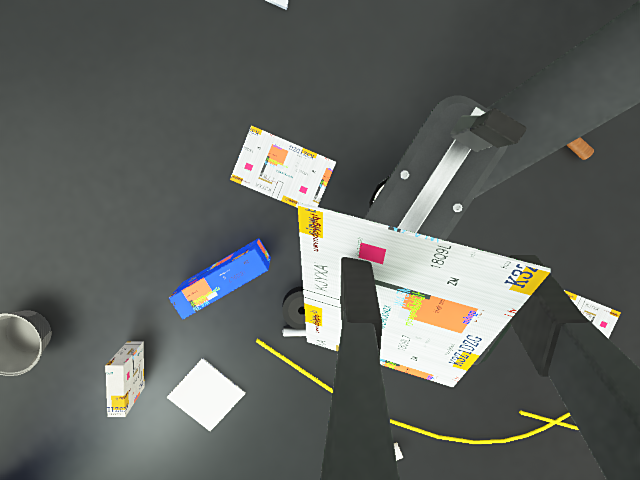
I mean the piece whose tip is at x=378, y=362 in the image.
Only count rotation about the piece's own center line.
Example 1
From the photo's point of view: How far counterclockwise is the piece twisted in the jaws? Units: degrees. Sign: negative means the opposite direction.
-18
